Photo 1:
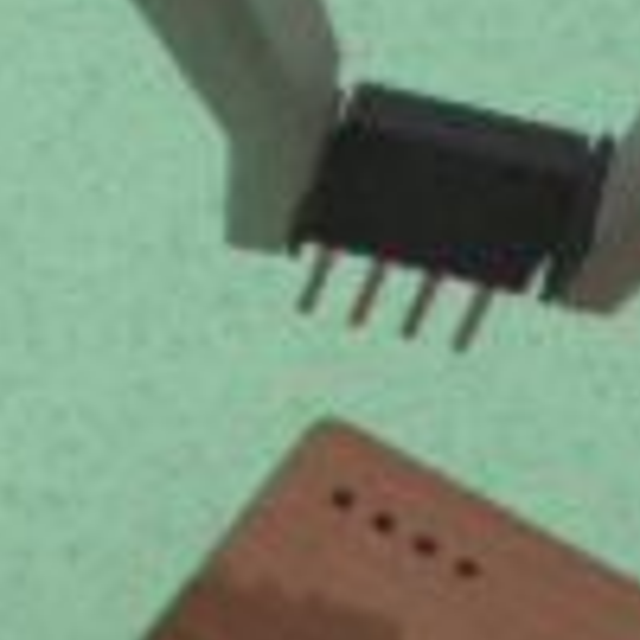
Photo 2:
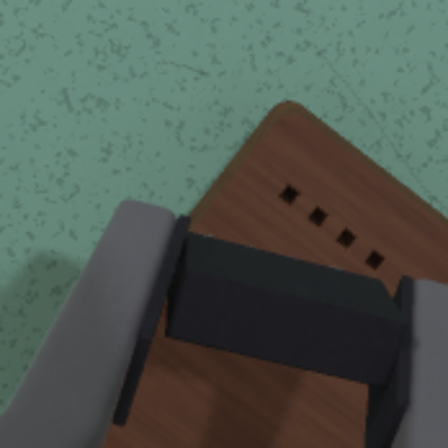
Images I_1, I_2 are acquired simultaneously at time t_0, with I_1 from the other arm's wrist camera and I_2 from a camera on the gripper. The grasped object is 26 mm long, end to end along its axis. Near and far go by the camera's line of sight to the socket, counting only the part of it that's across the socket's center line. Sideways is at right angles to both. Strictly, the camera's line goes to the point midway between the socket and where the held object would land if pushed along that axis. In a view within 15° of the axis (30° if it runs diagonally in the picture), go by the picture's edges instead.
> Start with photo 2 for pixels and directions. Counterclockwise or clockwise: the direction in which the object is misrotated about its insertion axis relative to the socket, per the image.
counterclockwise
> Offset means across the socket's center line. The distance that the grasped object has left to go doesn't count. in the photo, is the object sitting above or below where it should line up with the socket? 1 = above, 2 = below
1
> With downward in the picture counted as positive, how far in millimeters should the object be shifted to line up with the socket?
+3.9 mm
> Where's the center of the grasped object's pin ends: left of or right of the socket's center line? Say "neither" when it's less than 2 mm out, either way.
left
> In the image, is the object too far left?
Yes
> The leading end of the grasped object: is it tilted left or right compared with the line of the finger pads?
left
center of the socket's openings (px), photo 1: (404, 533)
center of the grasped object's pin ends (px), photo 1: (380, 326)
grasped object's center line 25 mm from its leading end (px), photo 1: (465, 138)
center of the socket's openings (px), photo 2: (332, 228)
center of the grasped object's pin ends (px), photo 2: (268, 257)
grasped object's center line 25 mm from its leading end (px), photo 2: (287, 326)
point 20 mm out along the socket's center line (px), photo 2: (345, 267)
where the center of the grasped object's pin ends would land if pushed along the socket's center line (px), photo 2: (263, 202)
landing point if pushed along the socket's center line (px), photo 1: (310, 505)
